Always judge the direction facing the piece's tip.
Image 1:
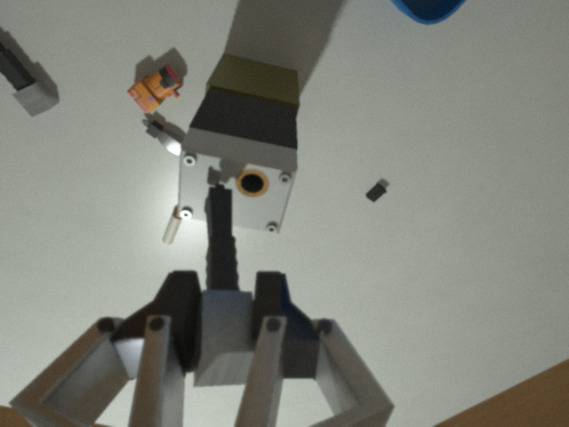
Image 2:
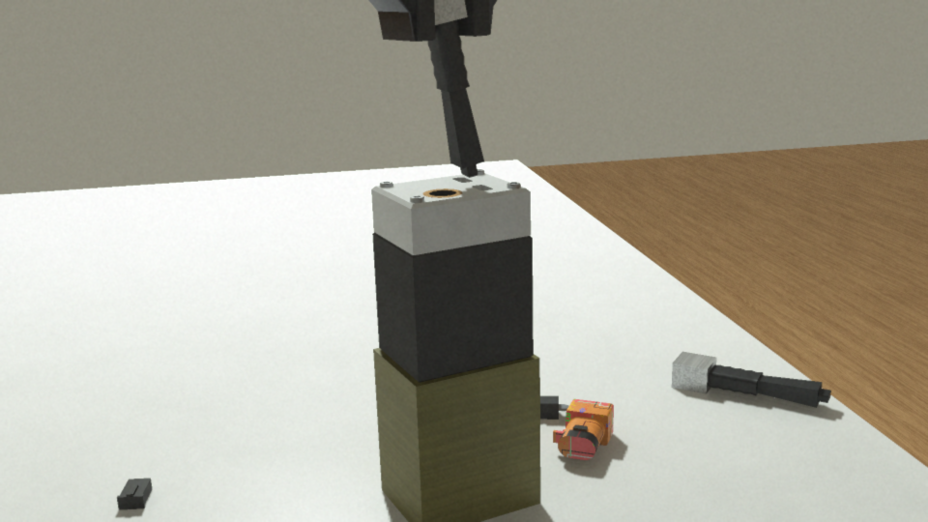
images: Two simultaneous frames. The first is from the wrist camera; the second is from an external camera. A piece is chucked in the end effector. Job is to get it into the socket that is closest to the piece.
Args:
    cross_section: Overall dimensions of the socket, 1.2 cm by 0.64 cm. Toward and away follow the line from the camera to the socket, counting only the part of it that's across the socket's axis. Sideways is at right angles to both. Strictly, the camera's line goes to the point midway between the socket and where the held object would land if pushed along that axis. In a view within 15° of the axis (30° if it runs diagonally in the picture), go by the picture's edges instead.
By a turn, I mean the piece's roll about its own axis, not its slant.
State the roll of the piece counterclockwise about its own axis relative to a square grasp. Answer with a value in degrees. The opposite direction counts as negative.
15.8
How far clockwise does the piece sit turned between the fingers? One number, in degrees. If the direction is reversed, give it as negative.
-15.8
